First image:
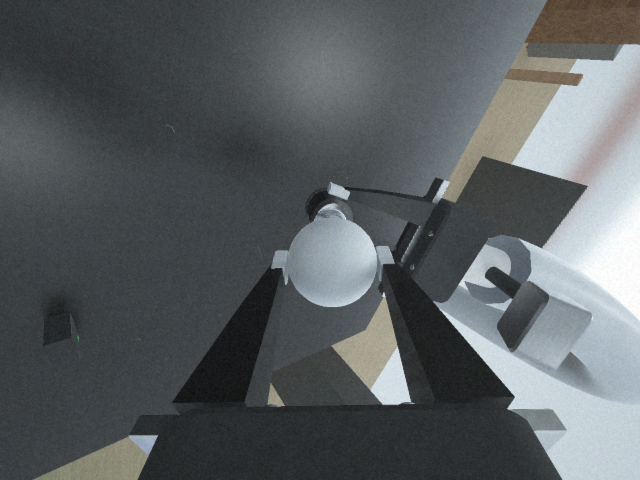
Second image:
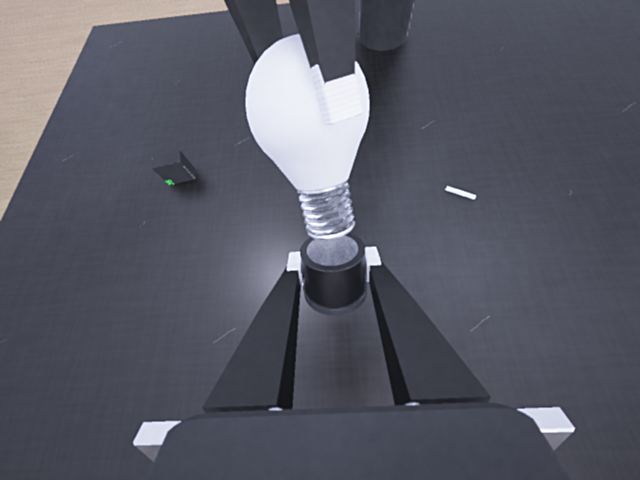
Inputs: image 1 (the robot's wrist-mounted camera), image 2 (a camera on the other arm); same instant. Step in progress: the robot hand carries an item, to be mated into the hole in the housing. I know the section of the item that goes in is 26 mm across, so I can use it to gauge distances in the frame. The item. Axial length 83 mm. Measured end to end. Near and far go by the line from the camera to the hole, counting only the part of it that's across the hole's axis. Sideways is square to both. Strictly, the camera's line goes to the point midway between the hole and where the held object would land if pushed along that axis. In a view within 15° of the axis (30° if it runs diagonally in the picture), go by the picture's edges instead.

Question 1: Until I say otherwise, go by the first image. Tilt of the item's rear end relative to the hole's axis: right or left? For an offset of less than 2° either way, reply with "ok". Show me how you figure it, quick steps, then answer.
Leading end at [330, 222]
50 mm back along its center line: [331, 255]
If it were straight, that would be at [346, 251]
The difference has a component of 14.6 px left
At about 1.65 px/mm, that's 14.6 / 1.65 = 8.8 mm
Its rear end leans asin(8.8 / 50) = 10° that way, so its leading end points right
So: Left
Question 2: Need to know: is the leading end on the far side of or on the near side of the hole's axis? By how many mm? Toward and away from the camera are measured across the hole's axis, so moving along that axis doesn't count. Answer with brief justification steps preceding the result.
The first image: leading end at [330, 222], hole at [332, 219]
The second image: leading end at [330, 229], hole at [332, 248]
Let g be the gap along the axis, d the offset away from the first image's camera, and s the offset to the right in the first image
s ≈ -2.7 mm
In the first image it looks 0.9 mm out along the axis: 0.4 g + 0.92 d + 0.02 s = 0.9
In the second image it looks 10.4 mm out along the axis: 0.79 g - 0.47 d - 0.4 s = 10.4
Solving: g = 9.9 mm, d = -3.3 mm
So: Near side, 3.3 mm
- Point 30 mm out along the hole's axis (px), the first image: [341, 234]
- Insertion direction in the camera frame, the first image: [-0.16, -0.41, 0.90]
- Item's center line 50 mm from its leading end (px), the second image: [311, 128]
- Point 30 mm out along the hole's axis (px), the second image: [328, 198]
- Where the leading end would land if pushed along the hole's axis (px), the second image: [331, 243]
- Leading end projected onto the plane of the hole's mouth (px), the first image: [327, 218]
